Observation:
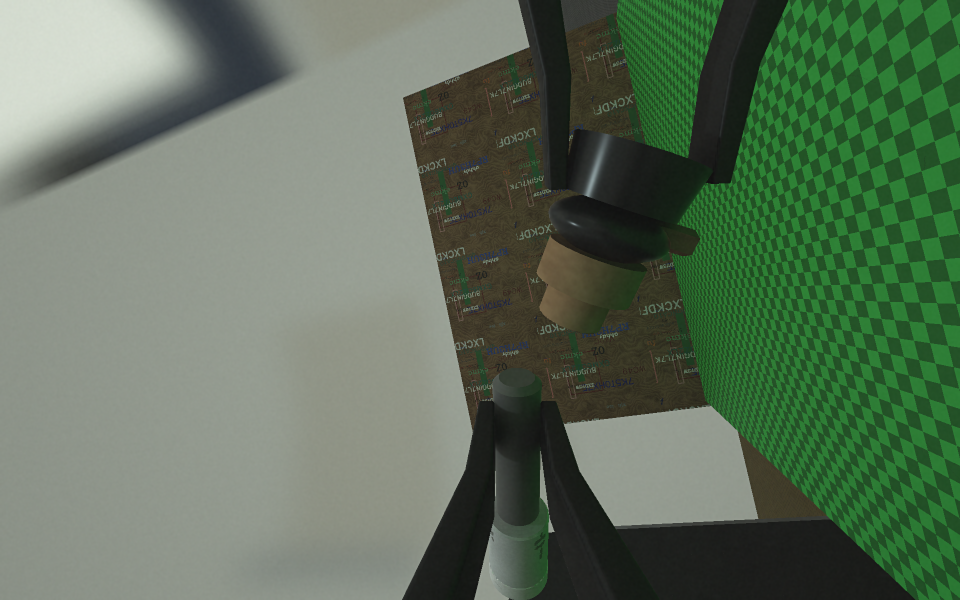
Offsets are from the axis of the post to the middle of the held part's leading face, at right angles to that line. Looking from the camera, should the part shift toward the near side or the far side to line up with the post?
Near side
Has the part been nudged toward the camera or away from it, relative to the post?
Away from it
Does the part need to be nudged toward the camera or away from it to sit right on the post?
Toward it
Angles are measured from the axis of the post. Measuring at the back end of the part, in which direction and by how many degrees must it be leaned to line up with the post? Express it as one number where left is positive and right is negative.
+19°
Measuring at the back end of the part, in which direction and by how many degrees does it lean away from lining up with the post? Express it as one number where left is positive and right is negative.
-19°
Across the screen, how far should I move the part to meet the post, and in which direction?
15.4 mm to the left
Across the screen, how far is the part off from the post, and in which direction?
15.4 mm to the right
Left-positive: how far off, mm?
-15.4 mm
